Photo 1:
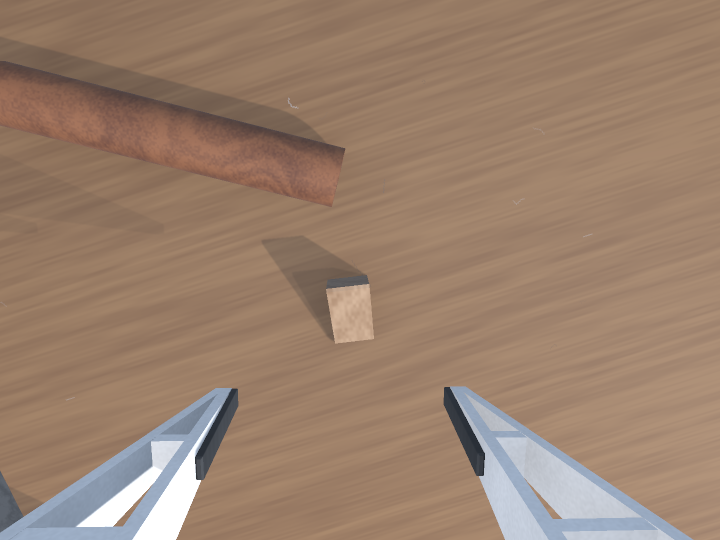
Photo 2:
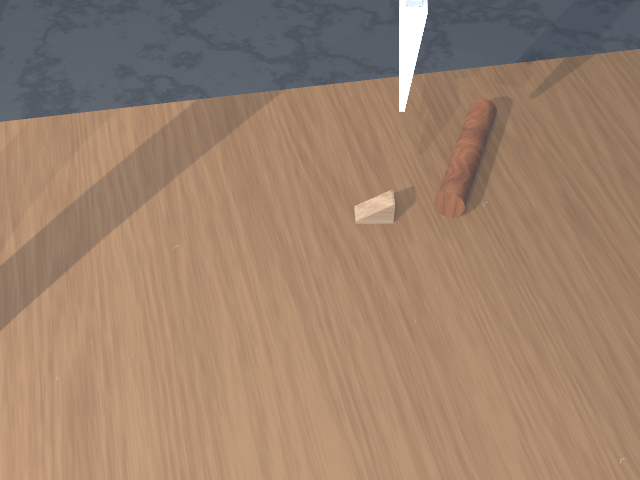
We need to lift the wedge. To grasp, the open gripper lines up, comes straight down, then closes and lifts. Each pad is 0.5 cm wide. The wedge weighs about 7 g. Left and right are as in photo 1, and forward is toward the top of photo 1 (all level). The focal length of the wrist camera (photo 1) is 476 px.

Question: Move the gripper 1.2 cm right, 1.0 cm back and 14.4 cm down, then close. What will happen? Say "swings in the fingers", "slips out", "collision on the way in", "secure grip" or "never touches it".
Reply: secure grip

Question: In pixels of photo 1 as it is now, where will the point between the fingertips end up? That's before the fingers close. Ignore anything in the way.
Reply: (363, 299)

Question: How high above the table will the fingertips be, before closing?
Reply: 0.3 cm
